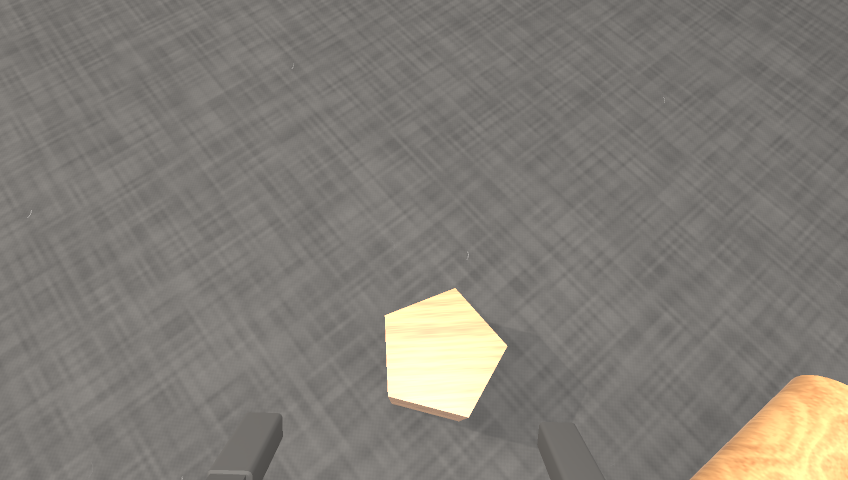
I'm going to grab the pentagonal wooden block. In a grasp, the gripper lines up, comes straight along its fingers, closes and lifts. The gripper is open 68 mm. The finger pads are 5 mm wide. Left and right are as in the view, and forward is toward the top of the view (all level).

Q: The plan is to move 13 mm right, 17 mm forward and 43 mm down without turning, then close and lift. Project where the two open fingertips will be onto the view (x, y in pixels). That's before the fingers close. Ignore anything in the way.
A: (354, 378) and (539, 384)

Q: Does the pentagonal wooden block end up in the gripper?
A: No.
